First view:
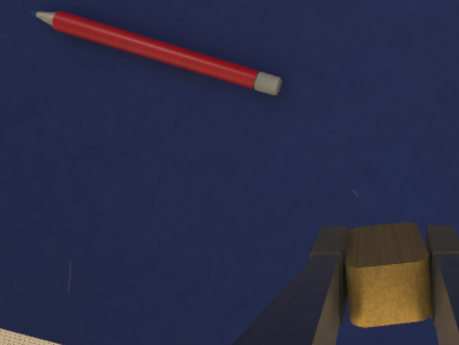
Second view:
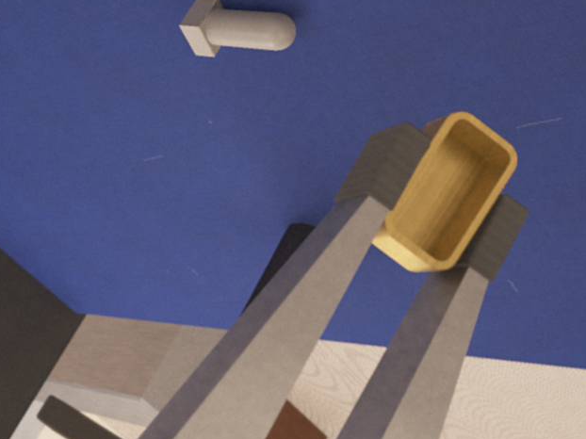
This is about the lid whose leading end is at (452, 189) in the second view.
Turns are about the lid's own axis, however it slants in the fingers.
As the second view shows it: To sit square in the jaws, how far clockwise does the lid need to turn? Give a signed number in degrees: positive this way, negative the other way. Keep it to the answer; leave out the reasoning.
-3

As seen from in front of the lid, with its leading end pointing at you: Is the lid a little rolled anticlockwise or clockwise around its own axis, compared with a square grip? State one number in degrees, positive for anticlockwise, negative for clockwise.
-3

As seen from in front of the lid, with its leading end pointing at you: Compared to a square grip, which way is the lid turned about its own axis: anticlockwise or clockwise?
Clockwise

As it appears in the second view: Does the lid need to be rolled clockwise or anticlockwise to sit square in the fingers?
Anticlockwise
